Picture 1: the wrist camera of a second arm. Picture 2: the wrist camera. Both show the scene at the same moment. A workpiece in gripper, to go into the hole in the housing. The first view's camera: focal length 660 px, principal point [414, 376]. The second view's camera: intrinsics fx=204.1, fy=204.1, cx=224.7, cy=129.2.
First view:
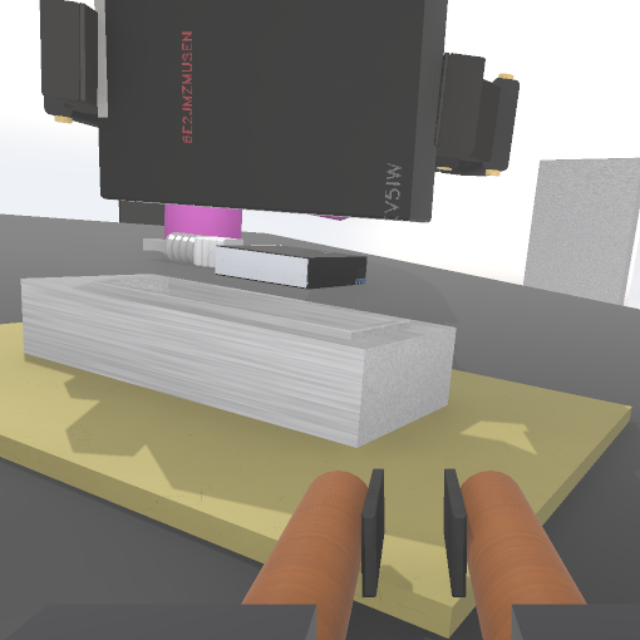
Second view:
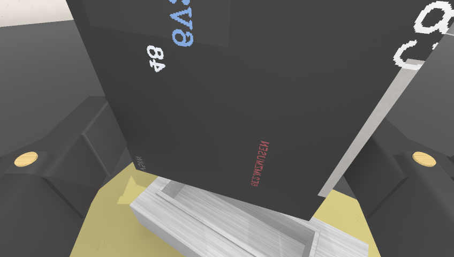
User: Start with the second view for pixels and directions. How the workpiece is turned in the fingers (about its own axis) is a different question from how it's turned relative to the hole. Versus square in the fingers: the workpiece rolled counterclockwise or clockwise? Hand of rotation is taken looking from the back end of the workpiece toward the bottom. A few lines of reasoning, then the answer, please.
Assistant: Across its bottom, its midline runs from [149, 154] to [307, 198]
Square in the fingers, that would run from [138, 172] to [304, 176]
So it's rolled about 17° clockwise
Answer: clockwise

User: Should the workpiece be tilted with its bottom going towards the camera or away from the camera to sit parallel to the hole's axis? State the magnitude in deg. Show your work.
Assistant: If it were straight, the workpiece would be seen about 36° from end-on
It's seen about 35° from end-on
Its back end leans 36 - 35 = 1° towards the camera, so its bottom points away from the camera
Answer: 1 degree towards

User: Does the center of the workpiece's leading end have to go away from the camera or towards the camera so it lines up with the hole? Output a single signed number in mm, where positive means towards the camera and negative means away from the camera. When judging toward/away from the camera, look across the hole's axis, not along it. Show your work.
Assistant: The second view: bottom at [222, 174], hole at [232, 209]
The first view: bottom at [266, 211], hole at [244, 299]
Let g be the gap along the axis, d the offset away from the second view's camera, and s the offset to the right in the second view
s ≈ -6.4 mm
In the second view it looks 15.9 mm out along the axis: 0.46 g + 0.89 d + 0.05 s = 15.9
In the first view it looks 23.8 mm out along the axis: 0.99 g - 0.14 d + 0.03 s = 23.8
Solving: g = 25.0 mm, d = 5.3 mm
Answer: 5.3

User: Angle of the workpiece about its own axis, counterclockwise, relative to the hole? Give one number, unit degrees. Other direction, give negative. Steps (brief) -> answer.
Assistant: Across its bottom, its midline runs from [149, 154] to [307, 198]
Matched to the hole, that would run from [160, 142] to [304, 218]
So it's rolled about 14° counterclockwise
Answer: 14

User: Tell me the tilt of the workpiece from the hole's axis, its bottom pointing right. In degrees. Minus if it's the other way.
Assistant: -1
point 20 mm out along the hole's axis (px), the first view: [247, 227]
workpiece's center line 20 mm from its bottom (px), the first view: [268, 131]
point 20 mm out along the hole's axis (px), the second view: [234, 190]
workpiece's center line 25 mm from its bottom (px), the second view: [224, 140]
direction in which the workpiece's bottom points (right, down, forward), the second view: [-0.04, 0.74, 0.67]
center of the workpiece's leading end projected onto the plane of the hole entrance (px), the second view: [222, 200]
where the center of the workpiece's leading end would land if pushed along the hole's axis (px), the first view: [262, 304]
